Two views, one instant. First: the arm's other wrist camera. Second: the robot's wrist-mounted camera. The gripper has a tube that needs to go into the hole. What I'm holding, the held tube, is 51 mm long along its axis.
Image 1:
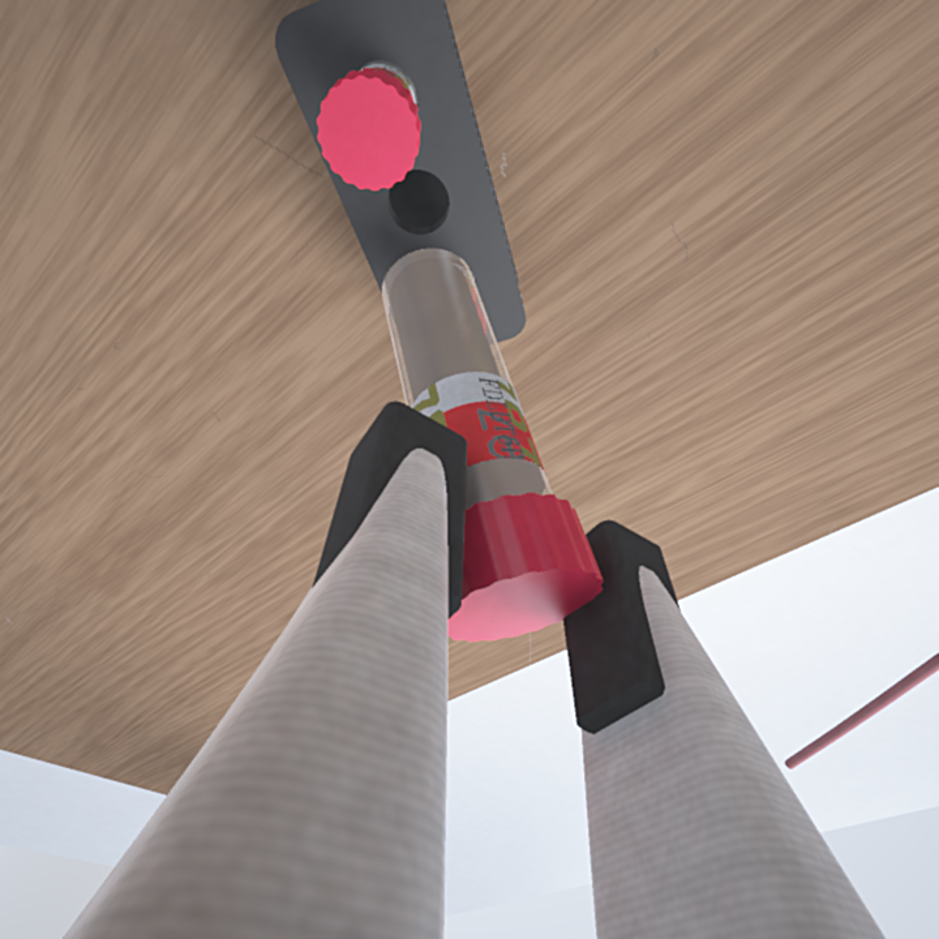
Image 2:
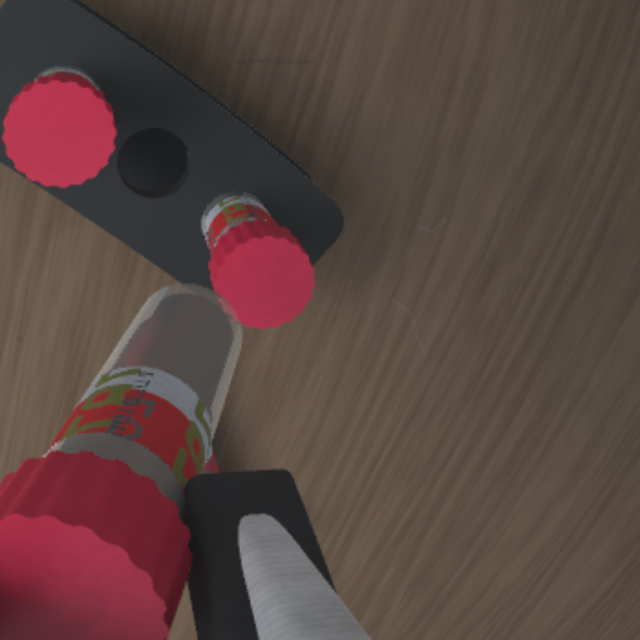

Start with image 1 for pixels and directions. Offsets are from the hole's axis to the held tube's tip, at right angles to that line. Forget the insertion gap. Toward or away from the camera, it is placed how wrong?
Too much toward the camera
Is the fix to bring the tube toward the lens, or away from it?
Away from the lens, 6.3 mm.
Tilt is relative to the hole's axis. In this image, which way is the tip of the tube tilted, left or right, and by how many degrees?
Left, 13 degrees
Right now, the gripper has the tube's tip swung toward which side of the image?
Left
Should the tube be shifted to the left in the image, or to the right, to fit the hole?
It should be shifted to the left.
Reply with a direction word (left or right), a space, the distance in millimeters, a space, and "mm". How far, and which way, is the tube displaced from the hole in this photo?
right 2.8 mm
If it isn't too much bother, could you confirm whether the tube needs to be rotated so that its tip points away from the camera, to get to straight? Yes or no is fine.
Yes
